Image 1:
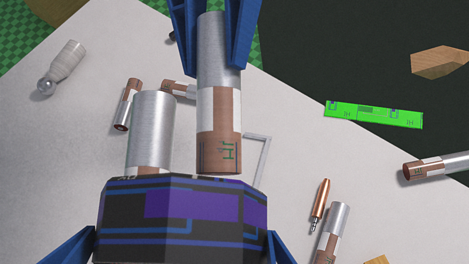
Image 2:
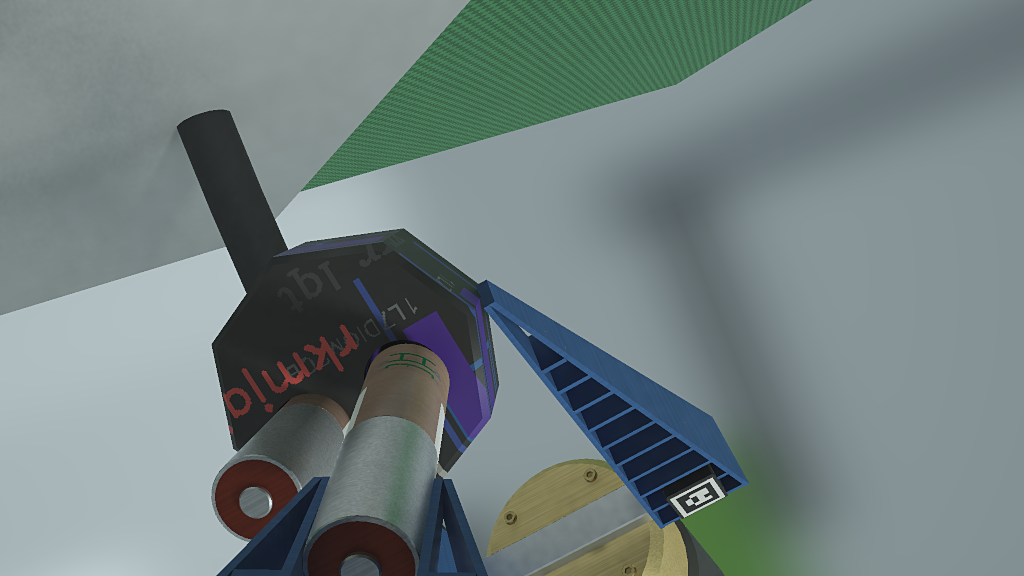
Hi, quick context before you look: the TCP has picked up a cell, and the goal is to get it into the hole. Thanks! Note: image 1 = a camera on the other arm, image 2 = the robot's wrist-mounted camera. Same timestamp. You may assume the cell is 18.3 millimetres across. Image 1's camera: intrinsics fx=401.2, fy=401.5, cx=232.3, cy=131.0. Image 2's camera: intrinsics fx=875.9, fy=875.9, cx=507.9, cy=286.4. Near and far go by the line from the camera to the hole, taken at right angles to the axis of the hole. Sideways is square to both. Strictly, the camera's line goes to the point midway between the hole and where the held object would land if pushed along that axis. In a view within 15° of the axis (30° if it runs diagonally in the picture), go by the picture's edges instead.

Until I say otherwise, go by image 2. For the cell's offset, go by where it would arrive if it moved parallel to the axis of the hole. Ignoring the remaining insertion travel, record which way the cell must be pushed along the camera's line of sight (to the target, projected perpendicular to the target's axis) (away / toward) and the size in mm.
Away, 2 mm

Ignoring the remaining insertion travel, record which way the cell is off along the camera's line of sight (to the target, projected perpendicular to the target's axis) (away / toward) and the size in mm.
Toward, 2 mm

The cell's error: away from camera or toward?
Toward the camera.

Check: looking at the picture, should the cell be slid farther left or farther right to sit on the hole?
Farther left

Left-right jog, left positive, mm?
1 mm

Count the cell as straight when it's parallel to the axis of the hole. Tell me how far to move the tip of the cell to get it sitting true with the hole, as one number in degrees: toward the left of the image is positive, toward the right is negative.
-7.7°

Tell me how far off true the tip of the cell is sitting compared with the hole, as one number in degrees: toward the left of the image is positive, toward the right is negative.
7.7°

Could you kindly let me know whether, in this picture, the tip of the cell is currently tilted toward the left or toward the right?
The tip is tilted toward the left.

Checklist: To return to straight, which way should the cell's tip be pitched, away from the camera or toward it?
The tip should be pitched 6.1° away from the camera.

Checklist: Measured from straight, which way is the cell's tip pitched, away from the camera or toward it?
The tip is pitched 6.1° toward the camera.

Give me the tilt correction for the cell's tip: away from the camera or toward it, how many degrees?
Away from the camera, 6.1°
